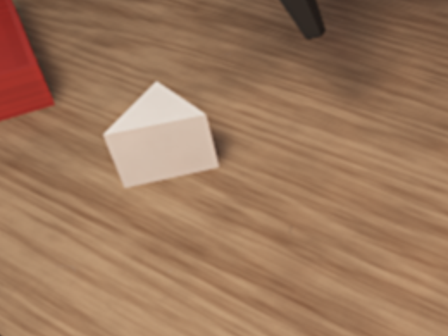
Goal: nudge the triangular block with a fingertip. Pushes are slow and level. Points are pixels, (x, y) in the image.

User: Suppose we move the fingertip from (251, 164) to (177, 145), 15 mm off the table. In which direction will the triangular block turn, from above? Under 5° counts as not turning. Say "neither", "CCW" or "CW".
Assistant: CCW
